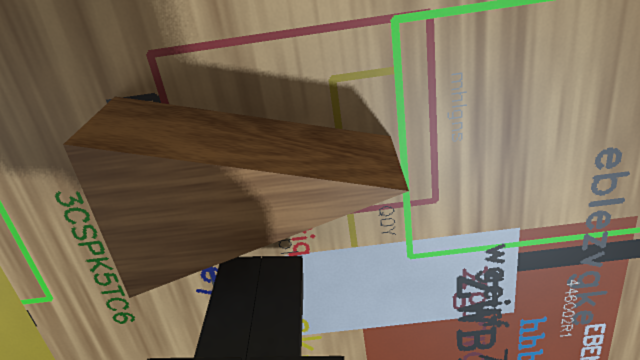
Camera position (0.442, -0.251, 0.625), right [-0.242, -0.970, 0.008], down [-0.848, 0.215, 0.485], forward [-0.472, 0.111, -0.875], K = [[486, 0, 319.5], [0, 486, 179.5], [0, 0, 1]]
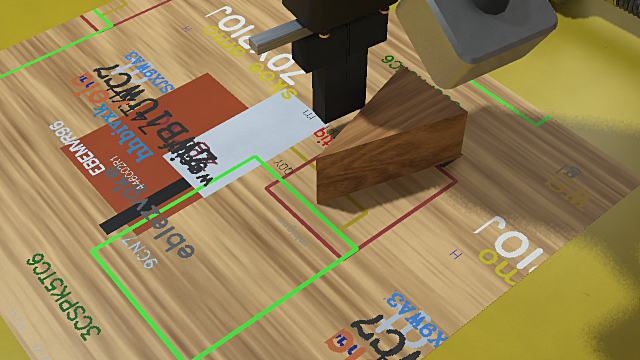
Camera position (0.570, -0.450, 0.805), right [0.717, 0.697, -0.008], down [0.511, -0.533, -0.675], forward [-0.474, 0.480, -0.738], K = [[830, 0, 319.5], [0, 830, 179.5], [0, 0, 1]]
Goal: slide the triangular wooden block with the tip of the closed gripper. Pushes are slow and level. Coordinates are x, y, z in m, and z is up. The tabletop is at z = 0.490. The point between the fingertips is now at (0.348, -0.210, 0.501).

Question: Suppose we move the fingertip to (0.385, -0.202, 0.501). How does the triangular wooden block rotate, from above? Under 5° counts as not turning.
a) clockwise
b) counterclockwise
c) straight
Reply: a
